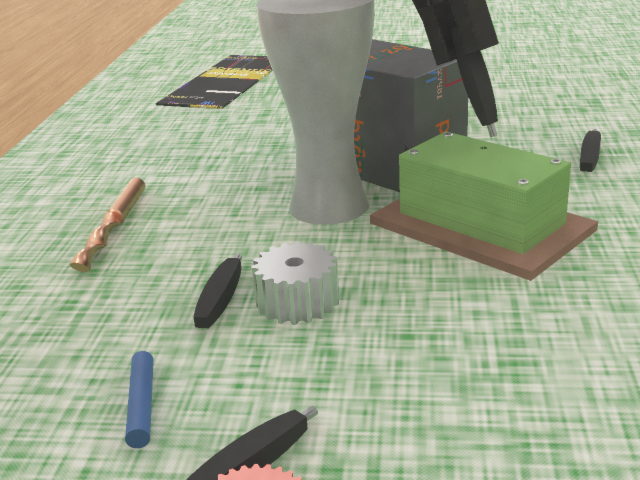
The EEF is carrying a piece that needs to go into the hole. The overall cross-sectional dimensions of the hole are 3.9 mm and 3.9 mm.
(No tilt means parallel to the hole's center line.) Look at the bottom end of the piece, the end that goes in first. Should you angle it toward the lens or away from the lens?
away
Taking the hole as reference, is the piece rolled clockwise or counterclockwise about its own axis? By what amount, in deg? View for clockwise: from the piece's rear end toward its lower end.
Can't tell exactly from this view: somewhere between 56 degrees clockwise and 11 degrees counterclockwise. I'd look again from closer, or from another side.
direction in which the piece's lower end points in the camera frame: [0.33, 0.93, 0.16]
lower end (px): (494,136)
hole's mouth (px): (483,147)
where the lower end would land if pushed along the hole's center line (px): (493,142)
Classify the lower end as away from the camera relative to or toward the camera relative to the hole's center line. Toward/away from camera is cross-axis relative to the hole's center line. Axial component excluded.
away
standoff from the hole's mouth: 3.6 mm
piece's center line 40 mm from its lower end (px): (471,63)
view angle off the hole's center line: 68 degrees
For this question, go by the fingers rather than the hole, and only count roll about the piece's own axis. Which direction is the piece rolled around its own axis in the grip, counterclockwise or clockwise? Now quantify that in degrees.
Unclear from this view: somewhere between 45 degrees clockwise and 22 degrees counterclockwise. A closer look or another angle would help.
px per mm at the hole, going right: 1.9
